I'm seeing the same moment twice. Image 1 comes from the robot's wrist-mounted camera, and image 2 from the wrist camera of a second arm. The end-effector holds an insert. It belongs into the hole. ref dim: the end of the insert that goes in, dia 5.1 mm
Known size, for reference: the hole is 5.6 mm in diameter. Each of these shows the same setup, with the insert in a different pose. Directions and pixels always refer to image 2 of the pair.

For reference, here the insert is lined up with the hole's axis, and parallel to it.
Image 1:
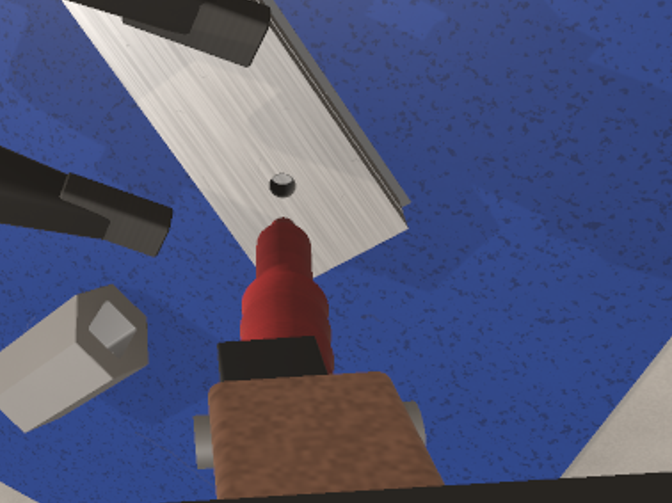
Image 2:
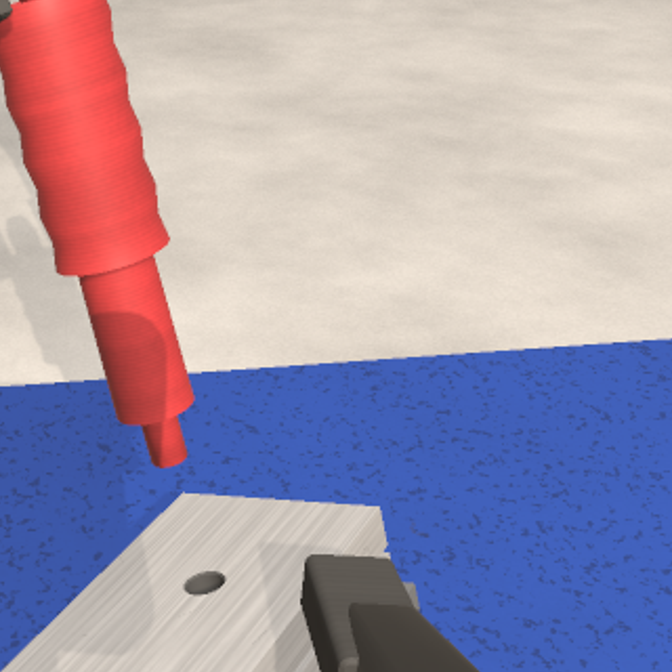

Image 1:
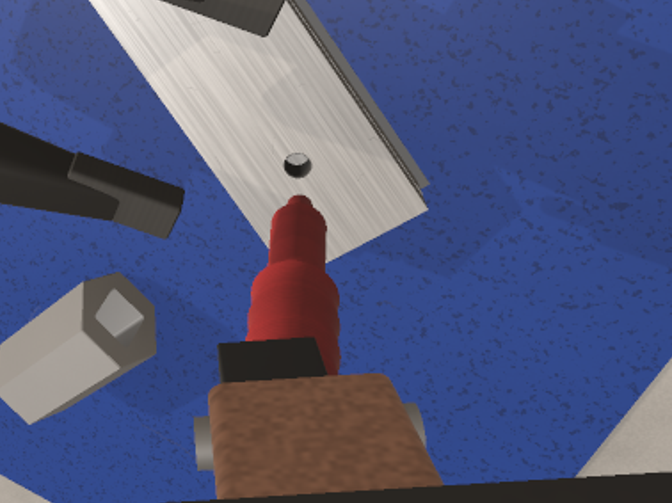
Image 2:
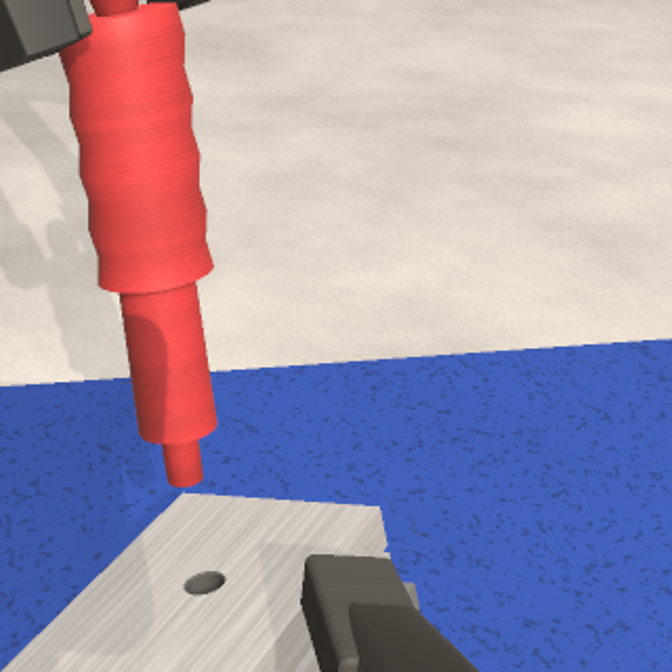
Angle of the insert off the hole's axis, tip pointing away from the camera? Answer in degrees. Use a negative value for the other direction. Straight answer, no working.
1
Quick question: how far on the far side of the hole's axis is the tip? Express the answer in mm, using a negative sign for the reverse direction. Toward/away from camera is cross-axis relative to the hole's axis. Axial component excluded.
0
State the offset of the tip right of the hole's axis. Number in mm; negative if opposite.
1

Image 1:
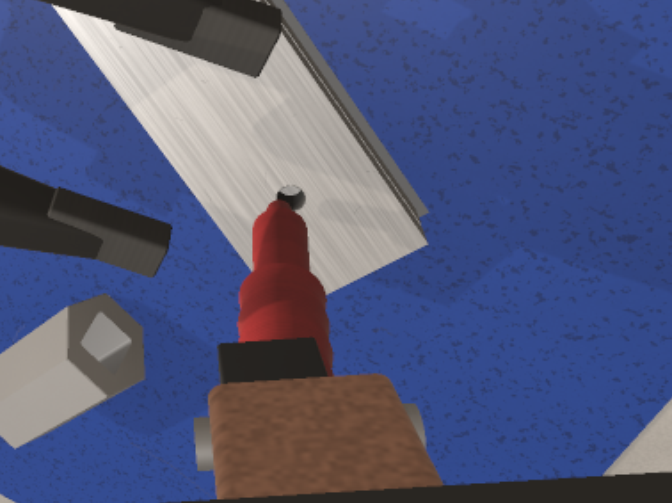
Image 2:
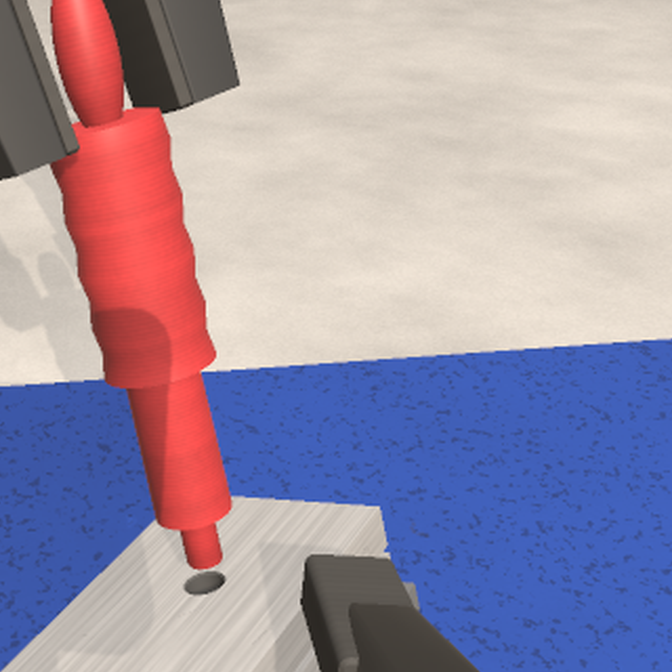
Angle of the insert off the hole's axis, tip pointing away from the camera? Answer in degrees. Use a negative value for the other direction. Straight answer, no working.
-1
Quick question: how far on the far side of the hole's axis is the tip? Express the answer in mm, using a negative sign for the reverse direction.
-2
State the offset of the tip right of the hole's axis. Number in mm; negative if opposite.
1
